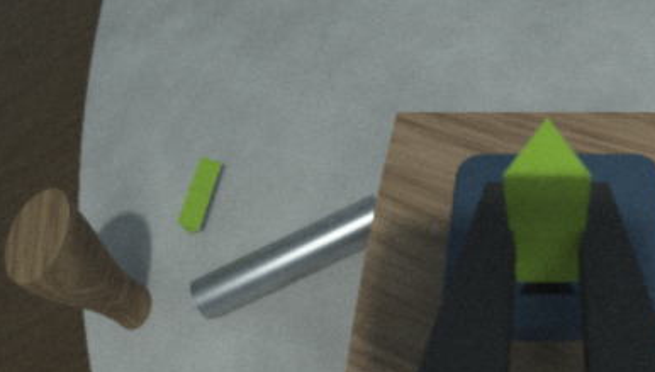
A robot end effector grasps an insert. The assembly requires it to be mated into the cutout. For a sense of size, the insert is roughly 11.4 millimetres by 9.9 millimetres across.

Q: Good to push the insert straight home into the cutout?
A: Yes. It's lined up and straight, so push it straight in.
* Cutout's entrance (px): (547, 279)
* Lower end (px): (547, 266)
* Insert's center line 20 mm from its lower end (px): (547, 217)
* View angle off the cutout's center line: 21°
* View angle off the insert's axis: 23°
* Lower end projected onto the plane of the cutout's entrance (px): (547, 279)
